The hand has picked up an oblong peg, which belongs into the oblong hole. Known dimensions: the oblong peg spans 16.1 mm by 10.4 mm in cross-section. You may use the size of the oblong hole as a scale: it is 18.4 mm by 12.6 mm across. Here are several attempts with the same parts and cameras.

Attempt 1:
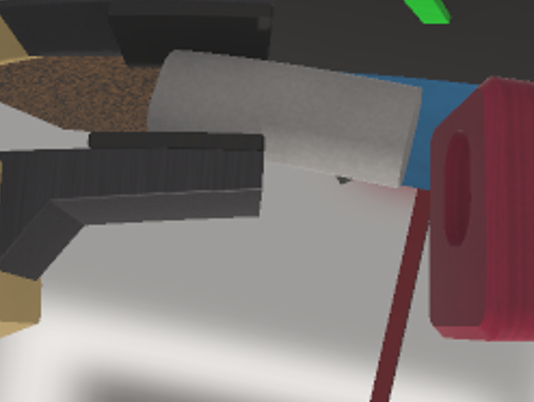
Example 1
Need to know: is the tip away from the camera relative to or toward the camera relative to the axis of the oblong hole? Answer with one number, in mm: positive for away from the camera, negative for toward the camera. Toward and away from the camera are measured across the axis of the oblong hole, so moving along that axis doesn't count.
2.0

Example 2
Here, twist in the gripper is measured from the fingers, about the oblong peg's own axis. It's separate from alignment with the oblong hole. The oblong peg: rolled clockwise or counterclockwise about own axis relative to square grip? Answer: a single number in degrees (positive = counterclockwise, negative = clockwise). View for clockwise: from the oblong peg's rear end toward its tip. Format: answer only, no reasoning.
2

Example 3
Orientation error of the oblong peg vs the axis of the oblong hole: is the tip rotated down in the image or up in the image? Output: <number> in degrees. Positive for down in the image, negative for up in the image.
8

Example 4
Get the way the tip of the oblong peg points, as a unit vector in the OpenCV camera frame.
[0.97, 0.23, -0.06]

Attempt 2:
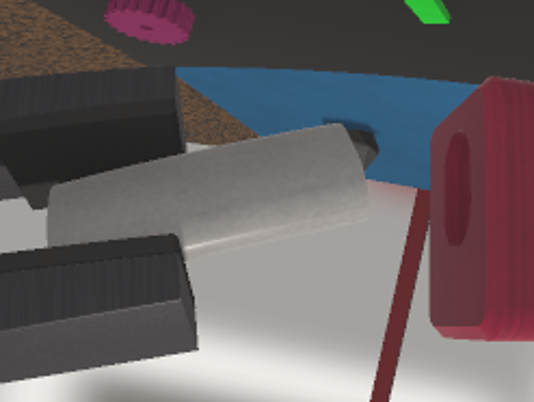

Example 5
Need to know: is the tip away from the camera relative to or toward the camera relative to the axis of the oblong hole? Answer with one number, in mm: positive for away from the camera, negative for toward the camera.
-5.8

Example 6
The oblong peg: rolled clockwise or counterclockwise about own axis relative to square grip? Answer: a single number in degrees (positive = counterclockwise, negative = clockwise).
21

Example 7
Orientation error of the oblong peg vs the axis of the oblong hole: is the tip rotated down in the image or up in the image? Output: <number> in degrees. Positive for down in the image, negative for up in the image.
-14

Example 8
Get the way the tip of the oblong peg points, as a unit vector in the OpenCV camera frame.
[0.95, -0.23, 0.22]

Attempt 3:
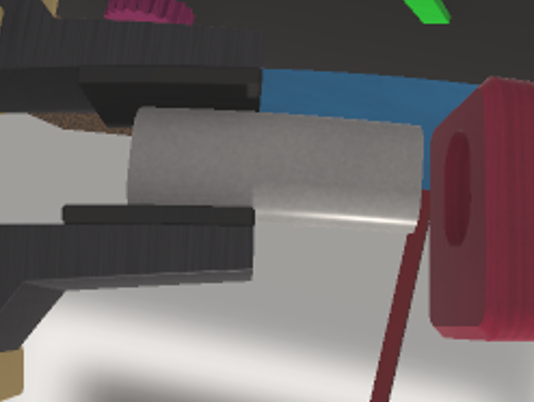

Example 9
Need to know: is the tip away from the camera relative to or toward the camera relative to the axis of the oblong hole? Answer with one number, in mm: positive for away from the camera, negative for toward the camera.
-1.5

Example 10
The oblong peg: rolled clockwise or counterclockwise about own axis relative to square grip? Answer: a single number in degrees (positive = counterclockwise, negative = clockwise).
-2

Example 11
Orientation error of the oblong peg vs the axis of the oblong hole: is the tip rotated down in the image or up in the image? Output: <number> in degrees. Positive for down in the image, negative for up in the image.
1

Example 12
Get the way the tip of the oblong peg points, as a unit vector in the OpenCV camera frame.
[0.99, 0.05, 0.16]

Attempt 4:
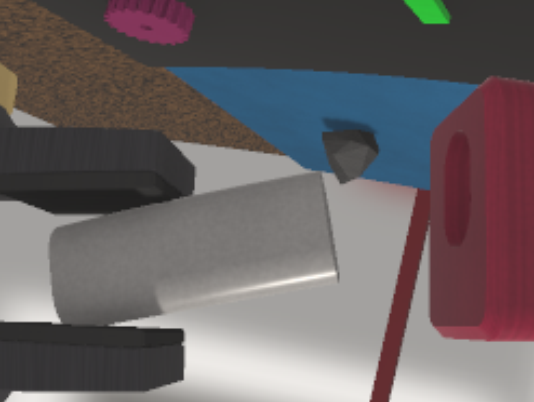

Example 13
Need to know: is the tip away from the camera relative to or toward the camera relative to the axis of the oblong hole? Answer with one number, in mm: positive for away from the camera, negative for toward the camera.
-4.3

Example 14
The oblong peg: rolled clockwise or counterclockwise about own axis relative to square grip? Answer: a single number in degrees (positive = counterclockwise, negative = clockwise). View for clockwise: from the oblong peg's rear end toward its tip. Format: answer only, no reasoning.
3

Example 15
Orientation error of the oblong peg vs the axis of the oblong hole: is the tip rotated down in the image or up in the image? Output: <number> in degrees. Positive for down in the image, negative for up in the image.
-13

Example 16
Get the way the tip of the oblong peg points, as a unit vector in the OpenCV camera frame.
[0.99, -0.17, 0.01]

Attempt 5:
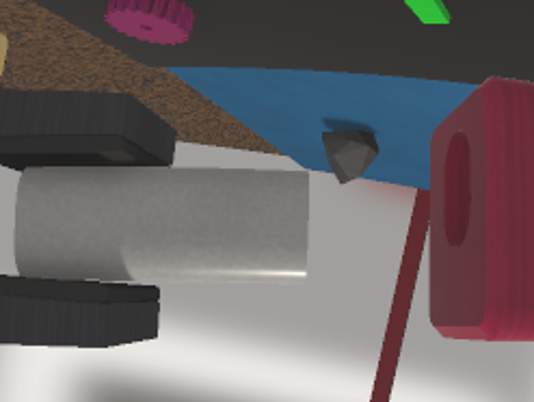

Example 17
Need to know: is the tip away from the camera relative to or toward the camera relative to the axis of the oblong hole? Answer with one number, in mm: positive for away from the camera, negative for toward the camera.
-2.2

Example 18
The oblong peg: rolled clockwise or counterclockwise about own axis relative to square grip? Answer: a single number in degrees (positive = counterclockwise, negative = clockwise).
-2

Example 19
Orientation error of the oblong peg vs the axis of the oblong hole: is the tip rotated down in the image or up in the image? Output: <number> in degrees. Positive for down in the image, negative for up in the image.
0

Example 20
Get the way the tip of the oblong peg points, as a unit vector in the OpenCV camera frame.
[0.98, 0.02, 0.22]

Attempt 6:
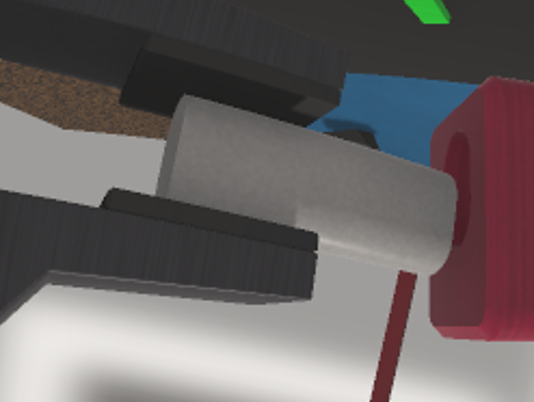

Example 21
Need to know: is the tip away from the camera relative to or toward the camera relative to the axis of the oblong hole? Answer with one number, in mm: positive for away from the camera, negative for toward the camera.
0.2

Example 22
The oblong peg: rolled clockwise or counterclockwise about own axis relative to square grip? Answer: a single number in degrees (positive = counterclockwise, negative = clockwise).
0

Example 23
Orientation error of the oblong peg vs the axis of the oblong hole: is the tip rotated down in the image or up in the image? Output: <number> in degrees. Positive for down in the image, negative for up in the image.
11

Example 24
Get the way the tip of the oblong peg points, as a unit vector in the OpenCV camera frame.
[0.85, 0.15, 0.51]
